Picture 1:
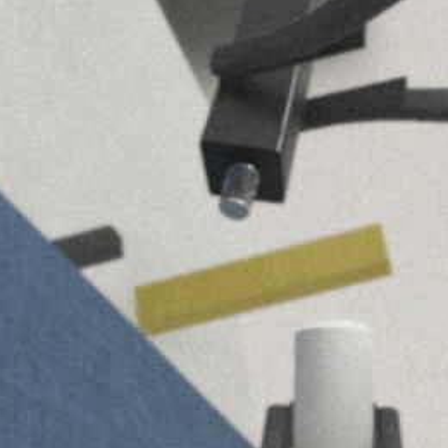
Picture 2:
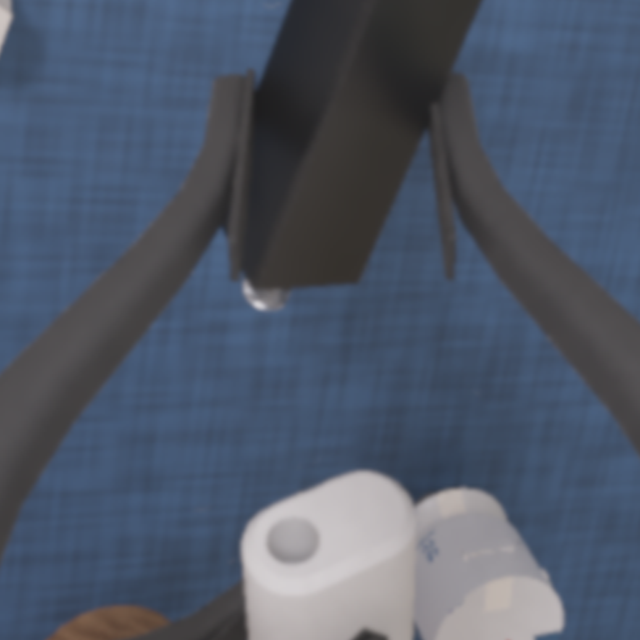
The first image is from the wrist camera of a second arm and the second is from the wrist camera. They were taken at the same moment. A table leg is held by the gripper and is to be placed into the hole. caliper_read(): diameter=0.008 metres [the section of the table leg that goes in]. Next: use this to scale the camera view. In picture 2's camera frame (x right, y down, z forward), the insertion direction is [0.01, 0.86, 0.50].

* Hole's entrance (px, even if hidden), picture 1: x=334, y=326
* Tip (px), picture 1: x=233, y=210
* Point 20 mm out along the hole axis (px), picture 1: x=335, y=242
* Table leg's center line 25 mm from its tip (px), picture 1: x=254, y=133
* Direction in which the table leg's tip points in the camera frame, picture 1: [-0.14, 0.87, -0.46]
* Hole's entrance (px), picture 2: x=293, y=540
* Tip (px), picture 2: x=264, y=293
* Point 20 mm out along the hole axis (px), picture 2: x=289, y=455
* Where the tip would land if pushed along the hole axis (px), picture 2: x=271, y=418
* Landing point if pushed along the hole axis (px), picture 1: x=229, y=331
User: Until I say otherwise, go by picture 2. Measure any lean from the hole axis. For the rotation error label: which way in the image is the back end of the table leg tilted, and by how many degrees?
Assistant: Right, 19°
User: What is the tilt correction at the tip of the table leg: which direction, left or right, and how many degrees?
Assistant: Right, 19°
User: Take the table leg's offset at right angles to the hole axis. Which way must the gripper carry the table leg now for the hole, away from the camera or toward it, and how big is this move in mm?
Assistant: Toward the camera, 25 mm.
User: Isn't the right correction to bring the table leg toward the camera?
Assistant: Yes
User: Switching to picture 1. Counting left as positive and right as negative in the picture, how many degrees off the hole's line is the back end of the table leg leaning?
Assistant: -9°
